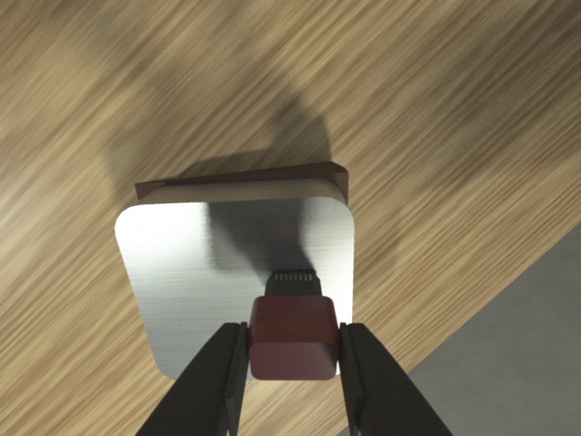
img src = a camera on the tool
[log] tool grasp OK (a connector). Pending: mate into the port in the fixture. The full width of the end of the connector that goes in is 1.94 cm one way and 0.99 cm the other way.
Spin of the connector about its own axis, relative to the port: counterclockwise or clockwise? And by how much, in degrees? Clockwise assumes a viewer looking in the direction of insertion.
3 deg clockwise
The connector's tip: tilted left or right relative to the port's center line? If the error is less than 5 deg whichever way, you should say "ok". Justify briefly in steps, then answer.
Tip at [293, 285]
30 mm back along its center line: [293, 353]
If it were straight, that would be at [293, 353]
The difference has a component of 0.0 px left
At about 3.83 px/mm, that's 0.0 / 3.83 = 0.0 mm
Its back end leans asin(0.0 / 30) = 0° that way
Final answer: ok
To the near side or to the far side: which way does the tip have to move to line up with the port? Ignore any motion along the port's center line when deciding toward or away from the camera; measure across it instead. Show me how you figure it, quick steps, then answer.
Tip at [293, 285], port at [293, 283]
Gap along the axis ≈ 2.6 mm
Pushed straight in, it lands at [293, 281]
Its miss has a component of 2.0 px to the near side
Scale that way ≈ 2.31 px/mm
Offset = 2.0 / 2.31 = 0.9 mm
Final answer: far side
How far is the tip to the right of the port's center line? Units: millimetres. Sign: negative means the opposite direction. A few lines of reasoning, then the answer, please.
Tip at [293, 285], port at [293, 283]
Gap along the axis ≈ 2.6 mm
Pushed straight in, it lands at [293, 281]
Its miss has a component of 0.0 px left
Scale that way ≈ 2.76 px/mm
Offset = 0.0 / 2.76 = 0.0 mm
Final answer: 0.0
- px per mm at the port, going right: 2.8
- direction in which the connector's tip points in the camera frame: [0.01, -0.39, 0.92]
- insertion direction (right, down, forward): [0.01, -0.39, 0.92]
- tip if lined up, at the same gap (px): [293, 287]
